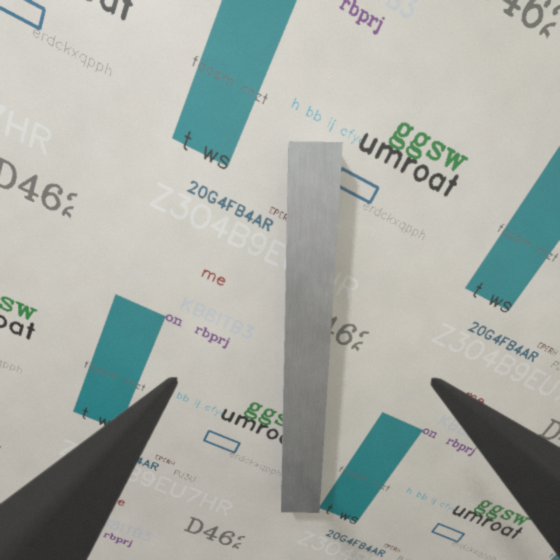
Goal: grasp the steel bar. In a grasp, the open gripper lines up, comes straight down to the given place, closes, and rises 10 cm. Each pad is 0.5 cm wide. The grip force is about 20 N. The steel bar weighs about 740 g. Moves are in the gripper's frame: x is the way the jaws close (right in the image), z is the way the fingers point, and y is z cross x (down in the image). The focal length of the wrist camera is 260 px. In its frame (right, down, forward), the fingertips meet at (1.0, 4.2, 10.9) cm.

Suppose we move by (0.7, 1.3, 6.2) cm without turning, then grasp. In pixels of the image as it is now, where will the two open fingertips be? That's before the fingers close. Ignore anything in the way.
(225, 342) and (385, 343)

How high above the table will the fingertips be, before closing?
0.6 cm

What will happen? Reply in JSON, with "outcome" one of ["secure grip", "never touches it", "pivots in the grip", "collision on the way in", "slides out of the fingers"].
{"outcome": "secure grip"}

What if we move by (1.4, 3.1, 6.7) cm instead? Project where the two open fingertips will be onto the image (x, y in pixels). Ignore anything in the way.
(238, 362) and (390, 362)

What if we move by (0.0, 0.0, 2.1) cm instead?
(193, 355) and (407, 356)

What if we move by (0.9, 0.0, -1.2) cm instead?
(188, 399) and (471, 400)

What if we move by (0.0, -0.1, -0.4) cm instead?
(174, 383) and (436, 384)
